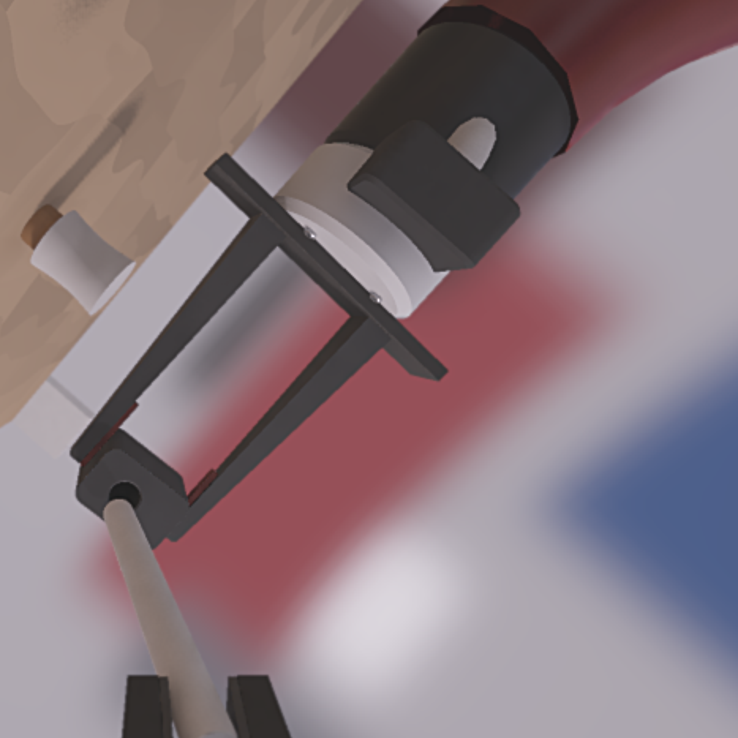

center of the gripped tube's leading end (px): x=118, y=513
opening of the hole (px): x=124, y=497
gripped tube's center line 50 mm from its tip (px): x=145, y=581
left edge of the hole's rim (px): x=108, y=497
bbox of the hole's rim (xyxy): [108, 482, 140, 511]
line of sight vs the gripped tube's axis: 23°
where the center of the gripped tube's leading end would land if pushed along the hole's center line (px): x=118, y=500
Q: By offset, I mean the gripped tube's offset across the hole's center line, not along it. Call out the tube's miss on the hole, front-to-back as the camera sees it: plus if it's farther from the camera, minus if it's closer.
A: +1 mm
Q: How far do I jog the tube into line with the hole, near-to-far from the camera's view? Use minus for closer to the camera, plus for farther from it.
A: -1 mm
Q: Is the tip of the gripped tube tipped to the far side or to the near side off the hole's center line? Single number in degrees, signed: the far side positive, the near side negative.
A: 3
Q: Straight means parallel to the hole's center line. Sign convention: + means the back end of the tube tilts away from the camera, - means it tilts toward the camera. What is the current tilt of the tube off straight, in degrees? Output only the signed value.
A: -3
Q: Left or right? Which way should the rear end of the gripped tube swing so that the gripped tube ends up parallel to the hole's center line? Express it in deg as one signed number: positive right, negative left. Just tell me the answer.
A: -9
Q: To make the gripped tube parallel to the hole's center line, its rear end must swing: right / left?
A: left
